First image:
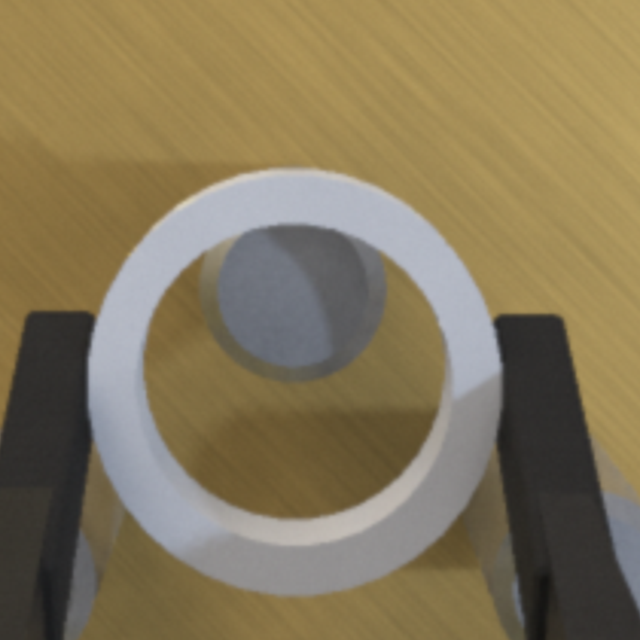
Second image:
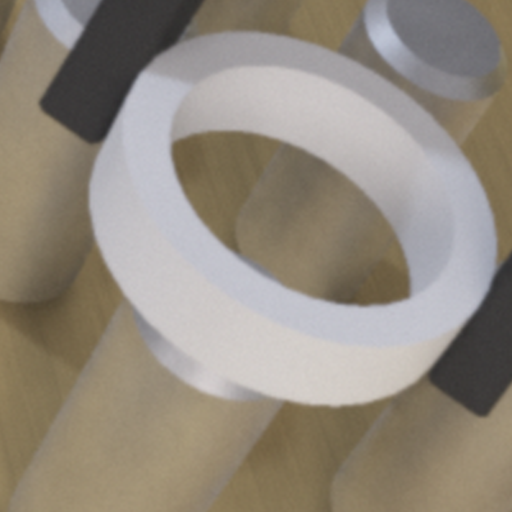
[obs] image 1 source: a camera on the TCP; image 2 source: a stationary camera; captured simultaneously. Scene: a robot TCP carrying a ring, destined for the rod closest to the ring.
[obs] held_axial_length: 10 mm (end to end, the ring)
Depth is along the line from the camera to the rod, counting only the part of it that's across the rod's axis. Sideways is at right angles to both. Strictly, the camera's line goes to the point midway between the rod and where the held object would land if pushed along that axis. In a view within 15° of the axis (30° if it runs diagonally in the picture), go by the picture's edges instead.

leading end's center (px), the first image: [293, 366]
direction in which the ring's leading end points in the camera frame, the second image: [-0.40, 0.58, 0.71]
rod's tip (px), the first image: [292, 290]
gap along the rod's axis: 4.4 mm
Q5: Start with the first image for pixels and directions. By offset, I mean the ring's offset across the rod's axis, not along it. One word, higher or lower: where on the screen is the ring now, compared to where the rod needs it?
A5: lower
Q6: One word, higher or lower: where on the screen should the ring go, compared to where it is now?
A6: higher
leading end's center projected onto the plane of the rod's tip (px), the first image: [293, 359]
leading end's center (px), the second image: [275, 244]
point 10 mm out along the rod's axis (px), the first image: [293, 303]
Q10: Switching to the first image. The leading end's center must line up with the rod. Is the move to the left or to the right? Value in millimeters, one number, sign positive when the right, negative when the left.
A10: -0.1
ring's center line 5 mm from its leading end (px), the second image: [295, 213]
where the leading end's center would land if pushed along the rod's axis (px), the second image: [259, 270]
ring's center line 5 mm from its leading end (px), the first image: [293, 374]
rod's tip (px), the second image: [230, 309]
